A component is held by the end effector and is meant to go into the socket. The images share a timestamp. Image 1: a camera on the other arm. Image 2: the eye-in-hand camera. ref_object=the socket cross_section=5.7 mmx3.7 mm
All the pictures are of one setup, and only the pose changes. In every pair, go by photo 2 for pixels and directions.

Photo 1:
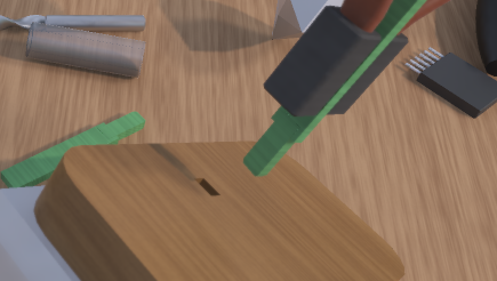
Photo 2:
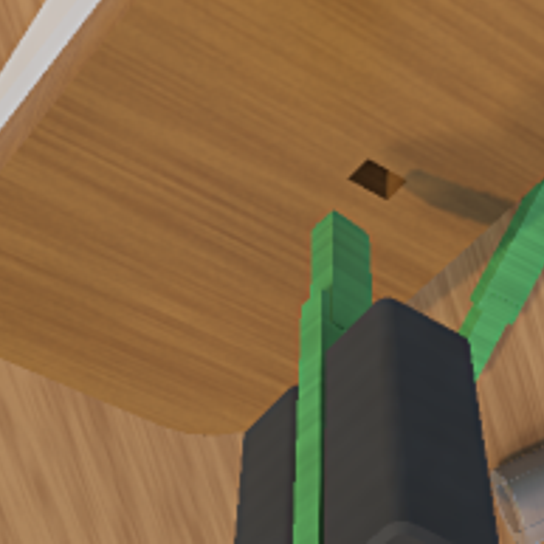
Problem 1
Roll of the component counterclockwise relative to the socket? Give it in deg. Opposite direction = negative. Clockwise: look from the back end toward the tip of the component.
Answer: -4

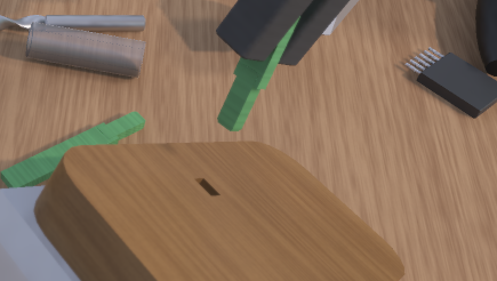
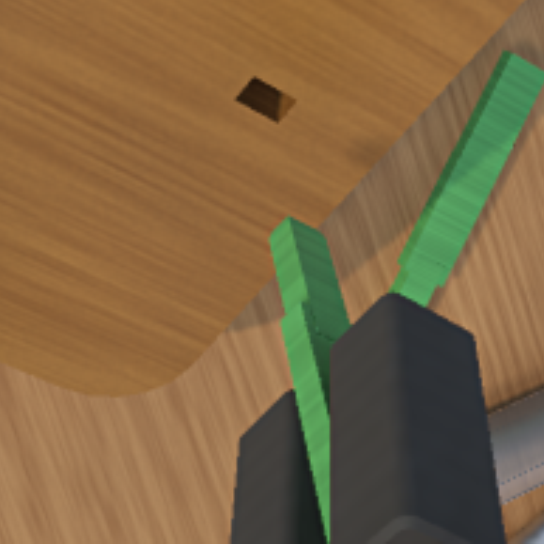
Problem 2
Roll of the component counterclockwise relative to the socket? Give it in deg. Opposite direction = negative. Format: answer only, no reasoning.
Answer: -7
